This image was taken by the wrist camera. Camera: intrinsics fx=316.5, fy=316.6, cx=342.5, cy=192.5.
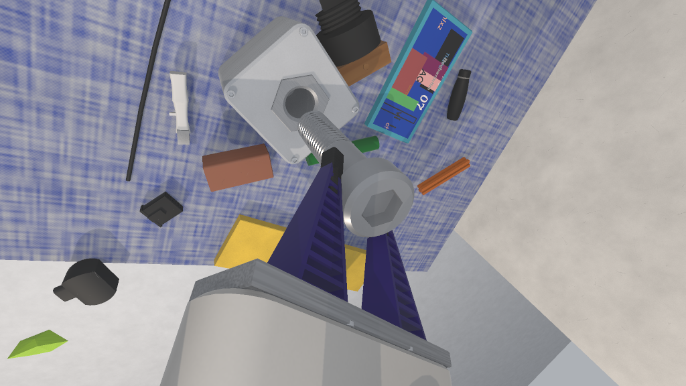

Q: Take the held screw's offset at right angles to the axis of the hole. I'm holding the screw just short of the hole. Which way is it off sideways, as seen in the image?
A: Left.
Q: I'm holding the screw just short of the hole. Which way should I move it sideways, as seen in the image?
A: Right.
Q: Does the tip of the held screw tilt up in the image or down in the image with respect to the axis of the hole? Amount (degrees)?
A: 0°
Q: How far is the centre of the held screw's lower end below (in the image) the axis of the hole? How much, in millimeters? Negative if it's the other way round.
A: 4.2
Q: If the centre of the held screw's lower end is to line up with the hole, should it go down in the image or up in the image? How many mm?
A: Up, 4.2 mm
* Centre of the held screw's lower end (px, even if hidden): (312, 125)
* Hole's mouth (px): (301, 104)
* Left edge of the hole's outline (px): (286, 106)
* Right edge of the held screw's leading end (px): (326, 123)
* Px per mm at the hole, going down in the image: 1.5
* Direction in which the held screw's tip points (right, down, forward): [-0.37, -0.51, 0.78]
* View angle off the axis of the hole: 22°
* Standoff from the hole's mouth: 29.9 mm
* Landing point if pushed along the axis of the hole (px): (299, 110)
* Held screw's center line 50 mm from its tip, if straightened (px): (342, 161)
